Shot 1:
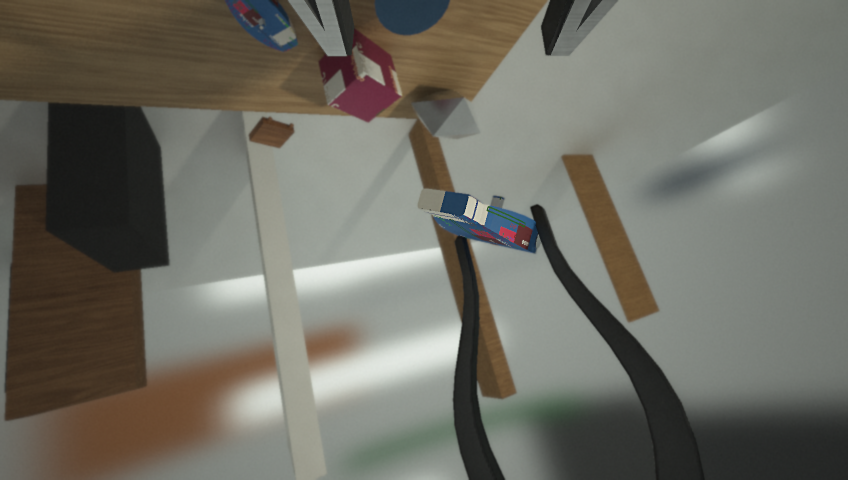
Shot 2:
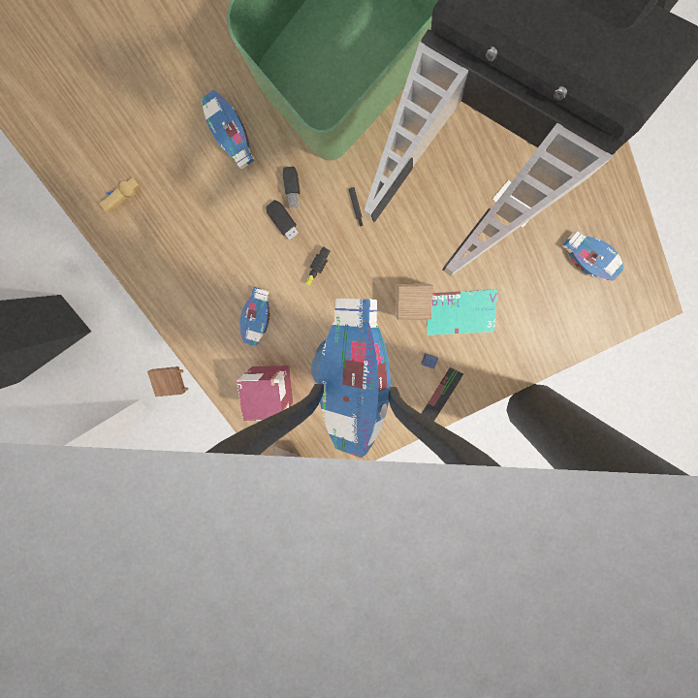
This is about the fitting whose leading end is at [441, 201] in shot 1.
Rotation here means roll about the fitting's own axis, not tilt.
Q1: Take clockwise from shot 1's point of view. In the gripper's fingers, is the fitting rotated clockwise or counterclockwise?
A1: Clockwise
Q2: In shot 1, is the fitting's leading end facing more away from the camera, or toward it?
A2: Toward
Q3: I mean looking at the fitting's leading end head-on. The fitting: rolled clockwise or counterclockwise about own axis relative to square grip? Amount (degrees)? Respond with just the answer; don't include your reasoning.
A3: 32 degrees clockwise
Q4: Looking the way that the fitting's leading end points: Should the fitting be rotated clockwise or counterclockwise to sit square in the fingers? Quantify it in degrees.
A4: 32 degrees clockwise
